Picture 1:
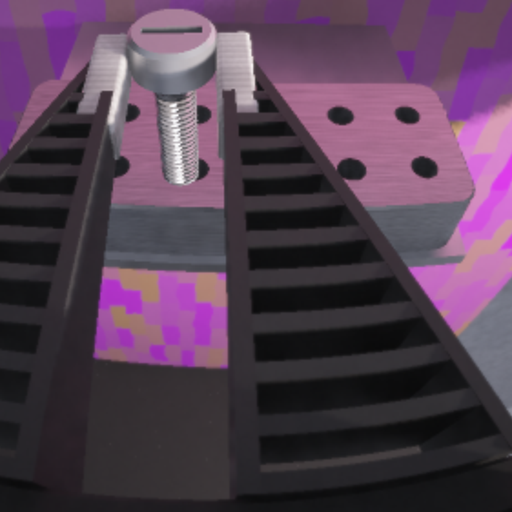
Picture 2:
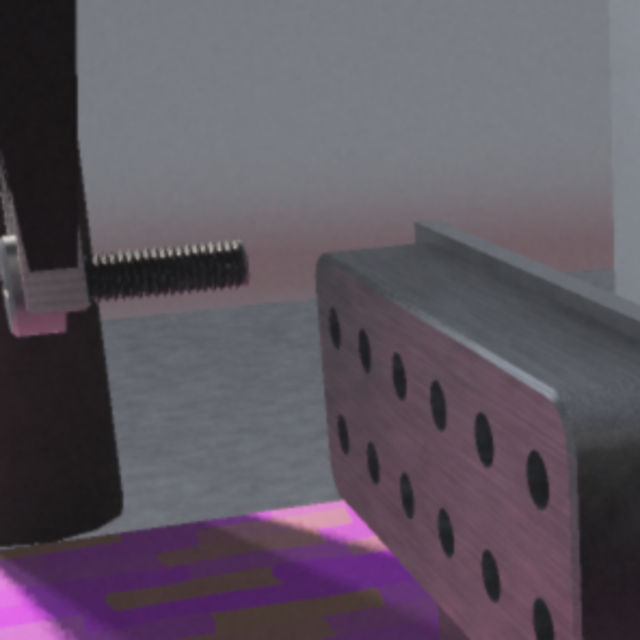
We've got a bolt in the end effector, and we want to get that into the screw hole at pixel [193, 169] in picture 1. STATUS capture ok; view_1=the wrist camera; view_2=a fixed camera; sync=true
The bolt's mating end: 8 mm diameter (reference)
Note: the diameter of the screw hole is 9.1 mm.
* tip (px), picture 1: [180, 172]
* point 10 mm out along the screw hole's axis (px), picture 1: [192, 145]
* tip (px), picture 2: [244, 263]
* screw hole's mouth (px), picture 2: [438, 406]
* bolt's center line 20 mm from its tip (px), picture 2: [117, 276]
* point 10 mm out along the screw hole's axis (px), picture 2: [382, 413]
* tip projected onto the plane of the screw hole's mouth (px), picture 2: [429, 244]
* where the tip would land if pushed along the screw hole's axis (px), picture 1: [186, 249]
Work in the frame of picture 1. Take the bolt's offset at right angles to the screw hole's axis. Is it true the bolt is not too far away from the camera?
Yes
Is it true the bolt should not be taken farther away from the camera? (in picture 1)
No
